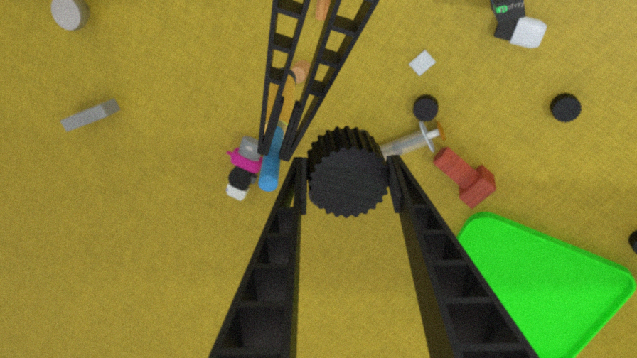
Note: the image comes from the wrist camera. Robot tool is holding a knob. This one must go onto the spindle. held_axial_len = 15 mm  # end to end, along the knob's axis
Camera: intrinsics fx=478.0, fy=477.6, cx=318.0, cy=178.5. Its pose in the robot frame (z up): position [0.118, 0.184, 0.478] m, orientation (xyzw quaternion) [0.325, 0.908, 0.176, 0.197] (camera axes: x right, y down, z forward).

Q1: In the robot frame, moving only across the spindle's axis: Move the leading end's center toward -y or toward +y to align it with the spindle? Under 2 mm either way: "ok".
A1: -y
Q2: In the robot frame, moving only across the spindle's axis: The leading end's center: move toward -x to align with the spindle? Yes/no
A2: no
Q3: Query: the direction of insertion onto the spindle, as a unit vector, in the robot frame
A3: [0.12, -0.23, -0.96]
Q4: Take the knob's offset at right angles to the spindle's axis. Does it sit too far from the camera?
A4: No.
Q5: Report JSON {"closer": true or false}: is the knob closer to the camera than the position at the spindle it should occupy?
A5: {"closer": true}
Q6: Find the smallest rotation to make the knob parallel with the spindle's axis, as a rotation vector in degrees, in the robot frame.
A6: [1, 5, -1]
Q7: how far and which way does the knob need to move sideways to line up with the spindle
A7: 25.0 mm left
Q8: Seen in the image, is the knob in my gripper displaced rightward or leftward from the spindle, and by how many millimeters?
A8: Rightward, 25.0 mm
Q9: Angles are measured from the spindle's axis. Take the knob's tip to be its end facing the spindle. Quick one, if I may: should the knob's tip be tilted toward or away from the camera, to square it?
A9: Toward
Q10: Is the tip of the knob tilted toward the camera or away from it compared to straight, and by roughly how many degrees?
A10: Away from the camera, 3°
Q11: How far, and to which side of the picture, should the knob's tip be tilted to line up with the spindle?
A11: 4° to the right
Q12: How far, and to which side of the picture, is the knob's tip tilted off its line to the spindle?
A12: 4° to the left
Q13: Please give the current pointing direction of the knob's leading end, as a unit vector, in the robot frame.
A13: [0.20, -0.25, -0.95]
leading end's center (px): (343, 160)
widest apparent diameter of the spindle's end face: 15 px
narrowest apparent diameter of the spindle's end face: 12 px
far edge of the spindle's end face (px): (267, 191)
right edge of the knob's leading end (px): (378, 160)
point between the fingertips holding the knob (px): (346, 164)
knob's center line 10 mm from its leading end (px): (347, 175)
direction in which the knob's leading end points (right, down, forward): [-0.08, -0.50, 0.86]
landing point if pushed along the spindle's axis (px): (342, 153)
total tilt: 5°
